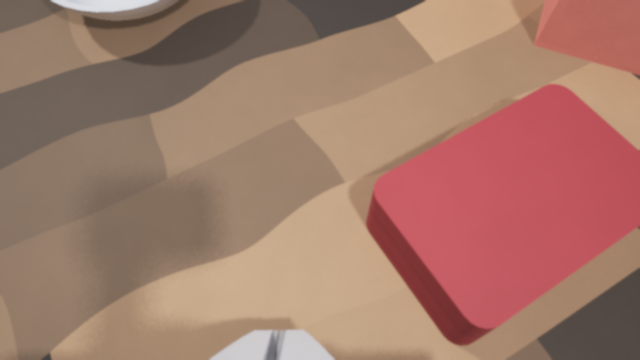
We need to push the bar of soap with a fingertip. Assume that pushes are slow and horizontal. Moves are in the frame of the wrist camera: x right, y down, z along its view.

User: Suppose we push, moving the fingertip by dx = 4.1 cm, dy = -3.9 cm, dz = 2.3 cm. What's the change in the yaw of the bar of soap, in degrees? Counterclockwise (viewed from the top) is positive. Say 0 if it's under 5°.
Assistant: -10

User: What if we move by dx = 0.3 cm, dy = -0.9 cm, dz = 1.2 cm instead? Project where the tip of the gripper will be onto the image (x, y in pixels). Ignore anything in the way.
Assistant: [292, 308]
